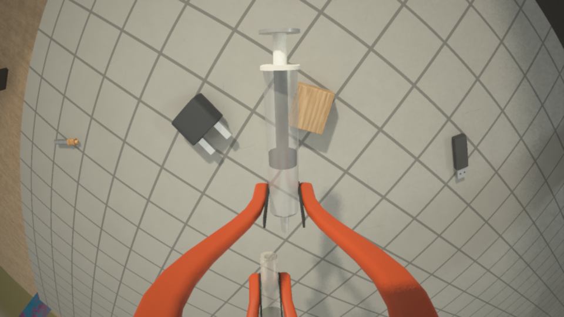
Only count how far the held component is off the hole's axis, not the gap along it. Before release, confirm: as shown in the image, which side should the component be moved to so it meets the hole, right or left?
Left
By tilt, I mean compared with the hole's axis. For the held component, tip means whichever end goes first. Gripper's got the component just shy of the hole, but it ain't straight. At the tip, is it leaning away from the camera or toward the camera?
Away
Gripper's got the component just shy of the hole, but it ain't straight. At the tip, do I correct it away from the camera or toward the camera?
Toward
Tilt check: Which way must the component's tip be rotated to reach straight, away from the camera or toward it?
The tip must be rotated 6° toward the camera.
